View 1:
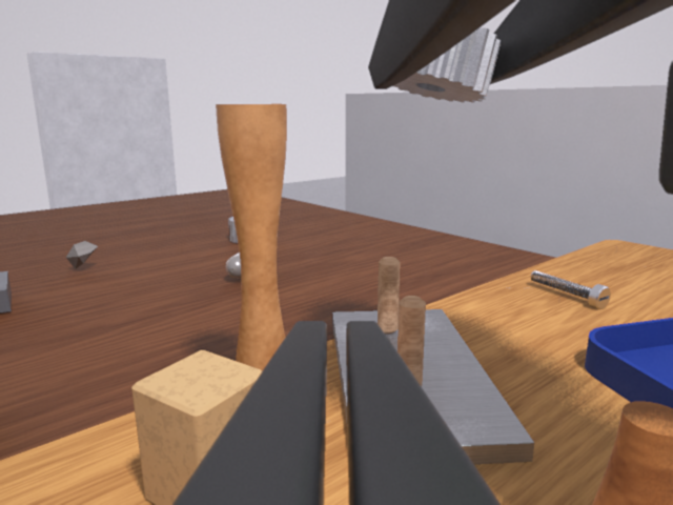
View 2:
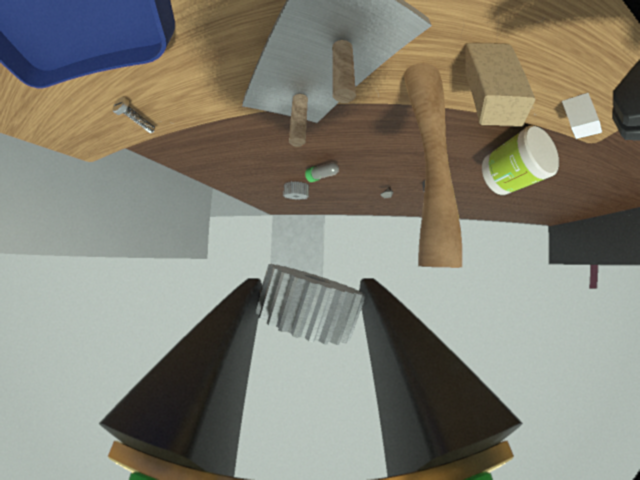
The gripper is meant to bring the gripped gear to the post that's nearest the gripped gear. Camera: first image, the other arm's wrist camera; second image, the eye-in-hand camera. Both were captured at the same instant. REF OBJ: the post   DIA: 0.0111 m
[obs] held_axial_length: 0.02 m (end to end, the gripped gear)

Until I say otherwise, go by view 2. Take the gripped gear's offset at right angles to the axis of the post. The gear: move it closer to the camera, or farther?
Closer
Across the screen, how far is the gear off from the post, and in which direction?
10 mm to the left
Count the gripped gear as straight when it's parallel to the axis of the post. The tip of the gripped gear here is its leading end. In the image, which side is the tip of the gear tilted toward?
Right
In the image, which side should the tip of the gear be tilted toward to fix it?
Left
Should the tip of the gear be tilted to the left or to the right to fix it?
The tip should be tilted to the left.
